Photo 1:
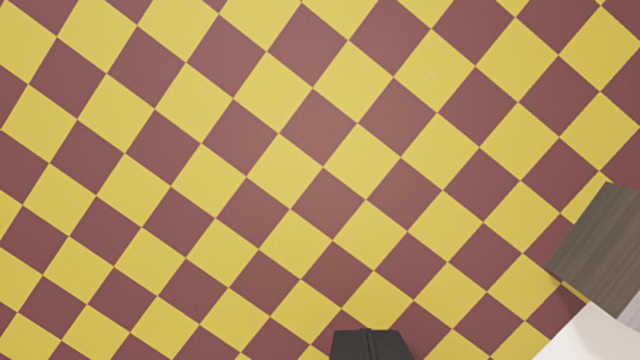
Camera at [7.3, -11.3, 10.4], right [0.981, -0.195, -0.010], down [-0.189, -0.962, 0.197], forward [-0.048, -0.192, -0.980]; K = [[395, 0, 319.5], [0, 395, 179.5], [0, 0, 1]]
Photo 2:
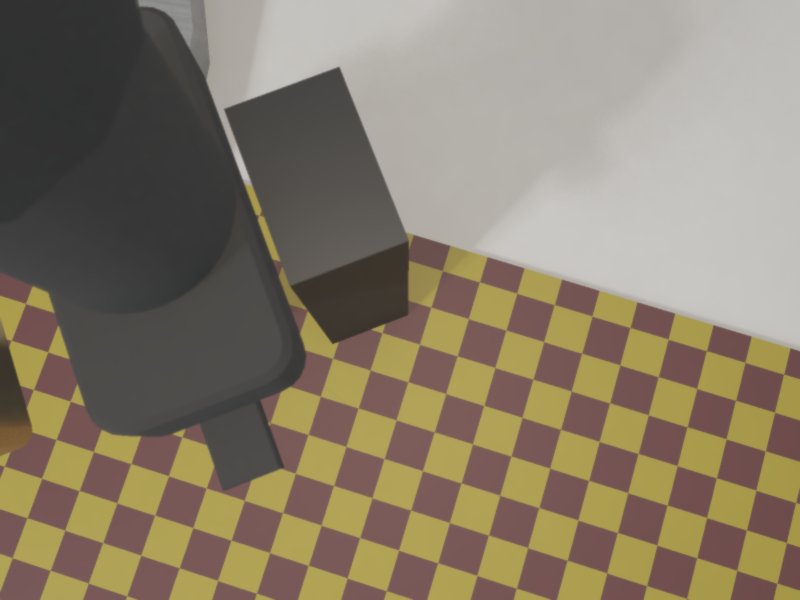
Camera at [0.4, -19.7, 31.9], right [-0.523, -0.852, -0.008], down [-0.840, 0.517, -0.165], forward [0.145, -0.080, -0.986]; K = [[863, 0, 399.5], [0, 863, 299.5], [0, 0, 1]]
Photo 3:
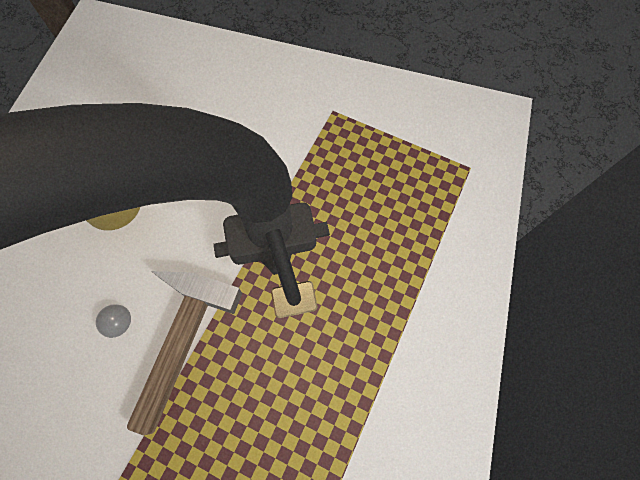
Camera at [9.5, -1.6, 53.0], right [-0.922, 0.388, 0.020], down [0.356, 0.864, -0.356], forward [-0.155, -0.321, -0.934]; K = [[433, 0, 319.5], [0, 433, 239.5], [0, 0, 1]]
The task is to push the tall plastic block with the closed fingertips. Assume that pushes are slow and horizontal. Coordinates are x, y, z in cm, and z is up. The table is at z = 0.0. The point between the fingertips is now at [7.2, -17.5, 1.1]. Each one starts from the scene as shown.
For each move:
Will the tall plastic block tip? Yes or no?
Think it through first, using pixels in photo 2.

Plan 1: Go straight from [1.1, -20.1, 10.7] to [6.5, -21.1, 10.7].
Center of mass: [335, 233]
Path: [403, 410] to [325, 207]
The push is 10.7 cm up, and the edge of the base is 2.4 cm past the center of mass.
Tipping takes table friction over about 0.2, and most tables have more.
Answer: Yes

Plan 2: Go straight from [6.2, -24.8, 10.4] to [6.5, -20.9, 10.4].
Center of mass: [335, 233]
Path: [455, 149] to [319, 214]
The push is 10.4 cm up, and the edge of the base is 1.5 cm past the center of mass.
Tipping takes table friction over about 0.1, and most tables have more.
Answer: Yes
